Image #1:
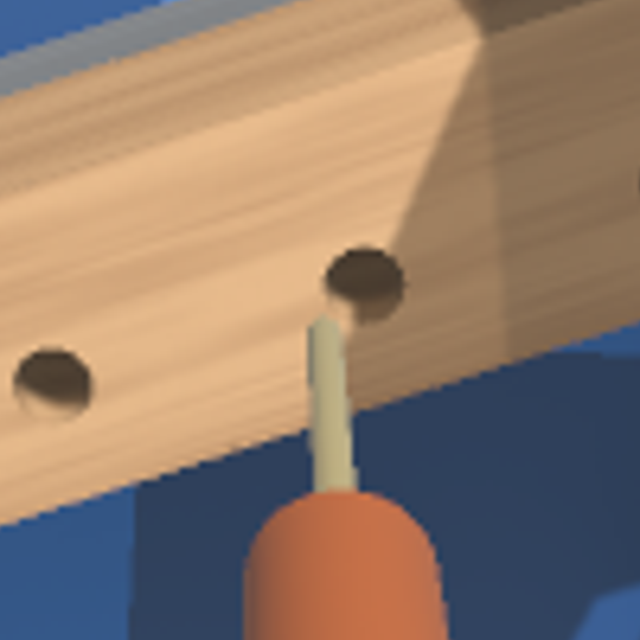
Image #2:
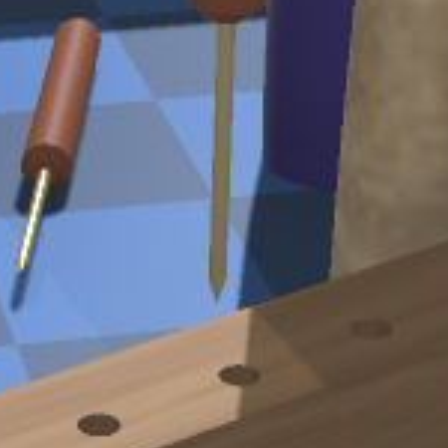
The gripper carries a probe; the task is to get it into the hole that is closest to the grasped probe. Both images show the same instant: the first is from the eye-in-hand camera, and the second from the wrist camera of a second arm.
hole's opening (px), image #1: [364, 286]
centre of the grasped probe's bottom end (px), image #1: [322, 317]
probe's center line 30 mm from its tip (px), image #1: [336, 518]
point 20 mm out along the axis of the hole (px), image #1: [377, 399]
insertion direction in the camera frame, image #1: [0.00, -0.27, 0.96]
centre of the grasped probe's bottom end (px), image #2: [216, 301]
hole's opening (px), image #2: [239, 375]
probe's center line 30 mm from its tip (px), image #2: [225, 60]
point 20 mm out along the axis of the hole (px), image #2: [246, 222]
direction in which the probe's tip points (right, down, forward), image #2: [0.03, 0.90, 0.44]
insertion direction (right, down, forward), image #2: [0.03, 0.90, 0.44]
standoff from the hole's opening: 10 mm
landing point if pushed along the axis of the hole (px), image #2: [214, 373]
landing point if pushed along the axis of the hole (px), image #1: [319, 267]
